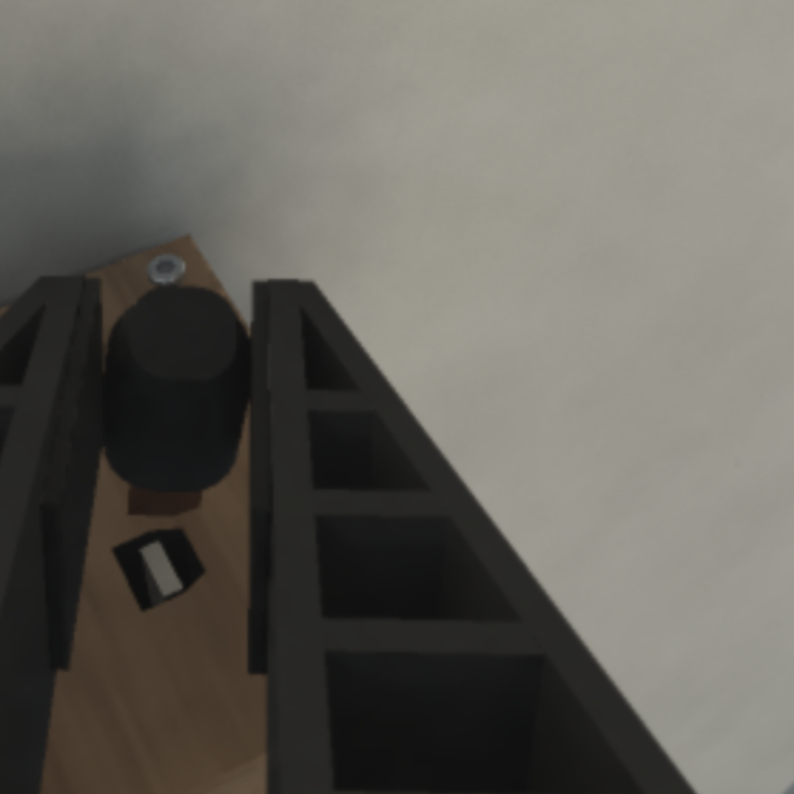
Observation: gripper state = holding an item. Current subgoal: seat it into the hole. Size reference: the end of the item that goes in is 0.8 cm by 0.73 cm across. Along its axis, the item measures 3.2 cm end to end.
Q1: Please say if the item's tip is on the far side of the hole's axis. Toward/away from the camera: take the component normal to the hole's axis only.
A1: Yes

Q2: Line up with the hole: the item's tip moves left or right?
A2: Left

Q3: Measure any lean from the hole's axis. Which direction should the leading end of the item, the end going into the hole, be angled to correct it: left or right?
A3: right

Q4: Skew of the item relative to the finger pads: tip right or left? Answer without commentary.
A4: Left

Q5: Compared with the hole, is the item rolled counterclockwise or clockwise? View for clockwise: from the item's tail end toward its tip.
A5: Clockwise

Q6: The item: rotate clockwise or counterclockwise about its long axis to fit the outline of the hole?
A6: Counterclockwise

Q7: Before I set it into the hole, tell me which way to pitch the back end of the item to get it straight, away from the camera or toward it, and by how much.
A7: Away from the camera by 13°
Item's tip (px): [165, 480]
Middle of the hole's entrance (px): [160, 564]
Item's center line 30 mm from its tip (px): [181, 342]
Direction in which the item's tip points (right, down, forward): [-0.07, 0.53, 0.84]
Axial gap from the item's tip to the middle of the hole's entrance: 11 mm
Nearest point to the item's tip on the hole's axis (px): [148, 507]
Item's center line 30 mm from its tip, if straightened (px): [129, 287]
